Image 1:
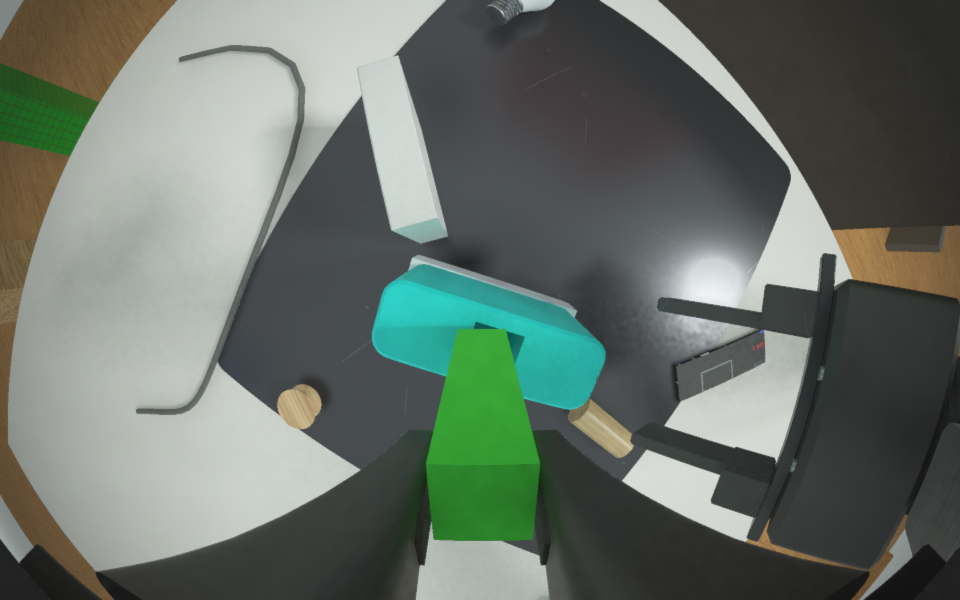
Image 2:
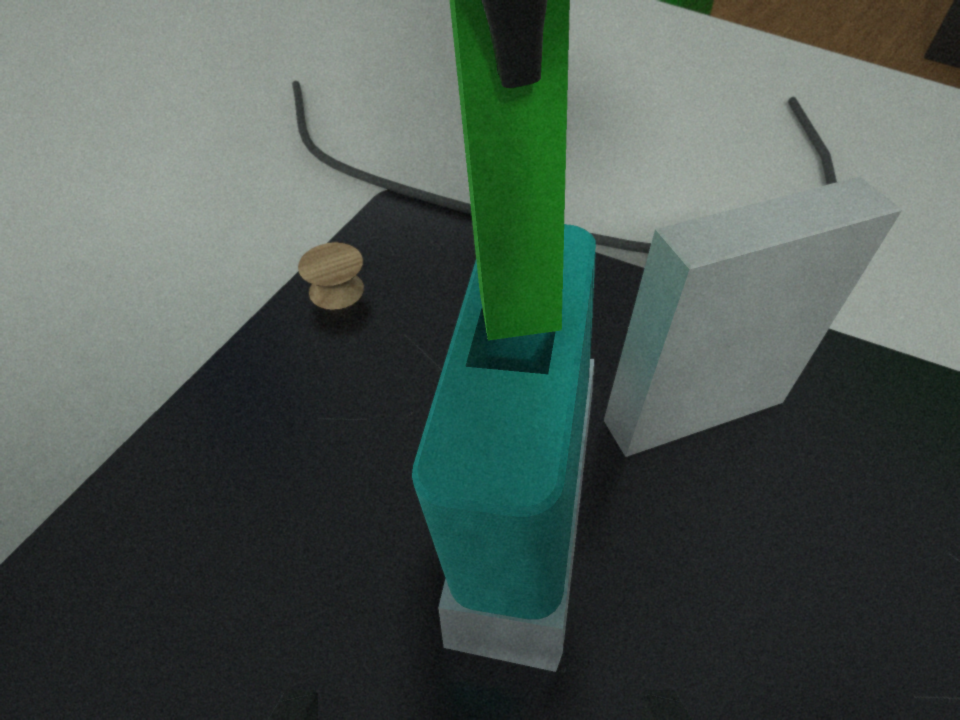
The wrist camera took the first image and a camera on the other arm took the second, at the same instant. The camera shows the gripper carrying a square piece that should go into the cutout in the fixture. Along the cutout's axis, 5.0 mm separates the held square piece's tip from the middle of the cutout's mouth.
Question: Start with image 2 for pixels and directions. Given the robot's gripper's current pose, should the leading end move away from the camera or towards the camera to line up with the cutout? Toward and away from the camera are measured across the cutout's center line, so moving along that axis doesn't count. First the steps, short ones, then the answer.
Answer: Image 2: leading end at [519, 309], cutout at [513, 339]
Image 1: leading end at [481, 351], cutout at [492, 352]
Let g be the gap along the axis, d the offset away from image 2's camera, and s the offset to the right in image 2
s ≈ 1.8 mm
In image 2 it looks 6.3 mm out along the axis: 0.67 g + 0.74 d - 0.01 s = 6.3
In image 1 it looks -3.5 mm across the axis (right is positive): -0.97 d + 0.22 s = -3.5
Solving: g = 5.0 mm, d = 4.0 mm
Answer: towards
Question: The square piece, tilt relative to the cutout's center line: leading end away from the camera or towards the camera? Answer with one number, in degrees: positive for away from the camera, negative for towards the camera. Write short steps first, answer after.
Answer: Leading end at [519, 309]
30 mm back along its center line: [514, 192]
If it were straight, that would be at [510, 193]
The difference has a component of 1.4 px away from the camera
At about 3.23 px/mm, that's 1.4 / 3.23 = 0.4 mm
Its tail end leans asin(0.4 / 30) = 1° that way, so its leading end points towards the camera
Answer: -1
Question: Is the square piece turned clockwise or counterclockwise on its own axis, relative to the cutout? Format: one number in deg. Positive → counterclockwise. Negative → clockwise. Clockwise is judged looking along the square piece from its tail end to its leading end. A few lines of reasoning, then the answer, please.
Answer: Across its leading end, its midline runs from [483, 314] to [554, 305]
Matched to the cutout, that would run from [484, 306] to [555, 312]
So it's rolled about 18° counterclockwise
Answer: 18
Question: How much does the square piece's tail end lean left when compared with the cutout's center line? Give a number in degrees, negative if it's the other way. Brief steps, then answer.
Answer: Leading end at [519, 309]
30 mm back along its center line: [514, 192]
If it were straight, that would be at [510, 193]
The difference has a component of 3.2 px right
At about 5.48 px/mm, that's 3.2 / 5.48 = 0.6 mm
Its tail end leans asin(0.6 / 30) = 1° that way, so its leading end points left
Answer: -1
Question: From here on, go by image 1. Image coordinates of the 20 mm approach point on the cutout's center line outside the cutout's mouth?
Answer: [495, 375]
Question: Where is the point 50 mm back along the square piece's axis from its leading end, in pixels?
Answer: [482, 425]
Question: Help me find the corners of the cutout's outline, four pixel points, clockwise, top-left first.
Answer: [475, 321], [525, 336], [508, 382], [460, 368]
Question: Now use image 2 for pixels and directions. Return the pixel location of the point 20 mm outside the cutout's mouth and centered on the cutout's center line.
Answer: [507, 270]
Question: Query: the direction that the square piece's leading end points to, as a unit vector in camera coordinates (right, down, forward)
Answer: [0.08, 0.66, 0.75]
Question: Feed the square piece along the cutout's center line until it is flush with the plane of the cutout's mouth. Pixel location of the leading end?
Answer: [520, 325]
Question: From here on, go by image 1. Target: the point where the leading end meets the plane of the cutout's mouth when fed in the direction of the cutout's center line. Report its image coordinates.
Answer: [481, 346]
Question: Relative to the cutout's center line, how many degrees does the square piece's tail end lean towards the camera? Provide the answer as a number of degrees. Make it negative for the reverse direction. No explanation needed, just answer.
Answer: 1
